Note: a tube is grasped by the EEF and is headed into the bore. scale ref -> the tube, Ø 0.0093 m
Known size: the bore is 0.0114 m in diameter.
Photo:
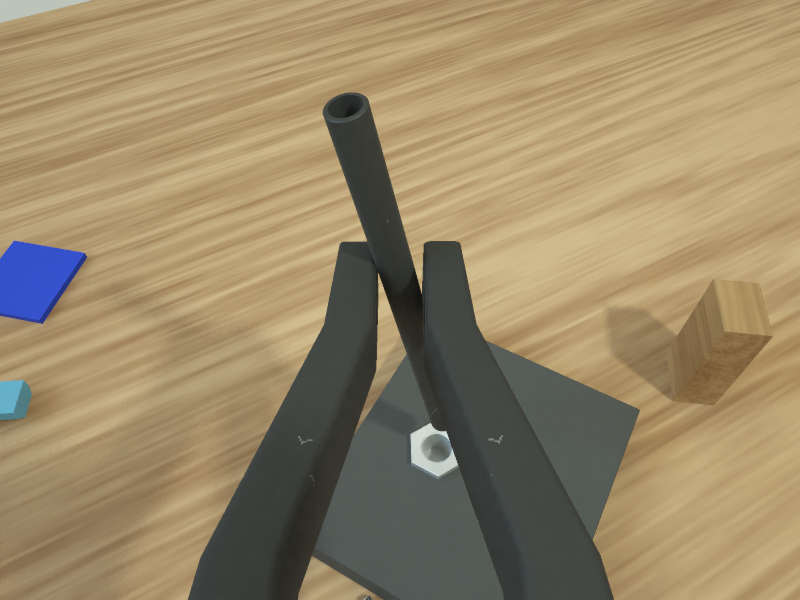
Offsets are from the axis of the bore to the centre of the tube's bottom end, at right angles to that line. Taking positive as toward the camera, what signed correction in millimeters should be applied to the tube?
+2 mm
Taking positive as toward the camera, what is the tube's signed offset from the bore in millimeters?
-2 mm
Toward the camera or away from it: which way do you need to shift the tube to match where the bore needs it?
Toward
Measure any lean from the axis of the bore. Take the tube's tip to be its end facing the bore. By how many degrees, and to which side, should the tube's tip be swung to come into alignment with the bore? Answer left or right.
10.9 degrees, left
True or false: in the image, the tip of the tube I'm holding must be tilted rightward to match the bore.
False
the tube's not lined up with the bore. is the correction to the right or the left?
to the left
